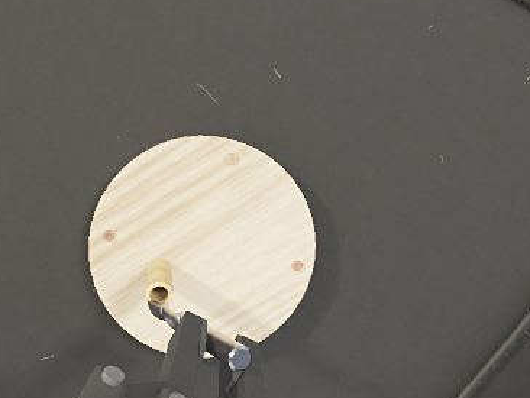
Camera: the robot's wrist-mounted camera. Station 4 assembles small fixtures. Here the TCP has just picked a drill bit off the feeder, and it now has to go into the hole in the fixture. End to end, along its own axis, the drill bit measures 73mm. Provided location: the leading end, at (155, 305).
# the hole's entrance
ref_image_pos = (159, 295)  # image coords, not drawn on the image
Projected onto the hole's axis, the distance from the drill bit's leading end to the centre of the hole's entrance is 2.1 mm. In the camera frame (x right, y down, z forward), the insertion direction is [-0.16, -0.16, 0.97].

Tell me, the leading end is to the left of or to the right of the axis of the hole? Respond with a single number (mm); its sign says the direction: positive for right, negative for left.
-1
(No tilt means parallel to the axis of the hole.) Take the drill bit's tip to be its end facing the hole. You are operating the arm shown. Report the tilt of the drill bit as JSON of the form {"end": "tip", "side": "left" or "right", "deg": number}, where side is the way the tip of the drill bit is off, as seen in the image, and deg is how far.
{"end": "tip", "side": "left", "deg": 18}
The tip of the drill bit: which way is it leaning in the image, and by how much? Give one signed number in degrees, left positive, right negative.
18°
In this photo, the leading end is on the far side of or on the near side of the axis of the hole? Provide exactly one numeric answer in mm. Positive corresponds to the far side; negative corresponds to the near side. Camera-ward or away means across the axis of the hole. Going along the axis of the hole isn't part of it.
3
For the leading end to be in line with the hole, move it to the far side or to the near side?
Near side
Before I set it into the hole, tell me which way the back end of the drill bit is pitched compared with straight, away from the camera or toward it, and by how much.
Toward the camera by 5°
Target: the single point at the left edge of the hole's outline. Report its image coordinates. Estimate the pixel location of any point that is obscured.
(149, 295)
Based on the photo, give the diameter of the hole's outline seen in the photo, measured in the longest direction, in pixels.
20 px
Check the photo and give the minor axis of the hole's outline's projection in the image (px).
19 px
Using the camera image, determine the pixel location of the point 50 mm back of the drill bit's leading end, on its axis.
(207, 338)
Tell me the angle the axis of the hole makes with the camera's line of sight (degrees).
15 deg
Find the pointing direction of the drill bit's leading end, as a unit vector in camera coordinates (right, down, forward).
[-0.46, -0.08, 0.89]
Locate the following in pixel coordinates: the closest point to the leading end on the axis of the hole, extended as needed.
(159, 297)
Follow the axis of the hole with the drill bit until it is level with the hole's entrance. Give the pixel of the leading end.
(155, 303)
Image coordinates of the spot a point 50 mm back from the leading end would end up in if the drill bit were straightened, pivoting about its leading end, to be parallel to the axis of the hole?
(153, 355)
